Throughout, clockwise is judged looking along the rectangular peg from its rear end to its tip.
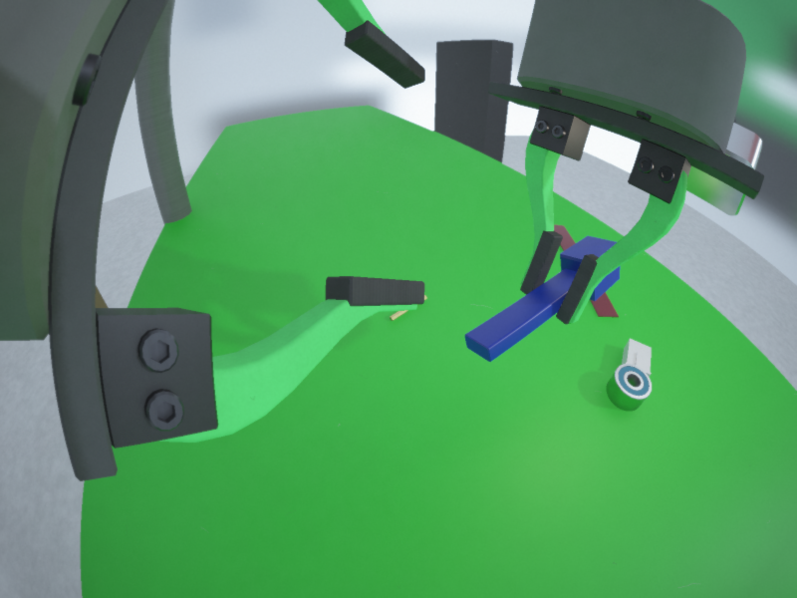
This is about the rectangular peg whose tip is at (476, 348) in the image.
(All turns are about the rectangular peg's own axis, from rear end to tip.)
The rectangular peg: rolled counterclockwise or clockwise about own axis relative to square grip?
clockwise
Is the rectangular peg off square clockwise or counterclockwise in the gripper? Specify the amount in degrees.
clockwise, 18°
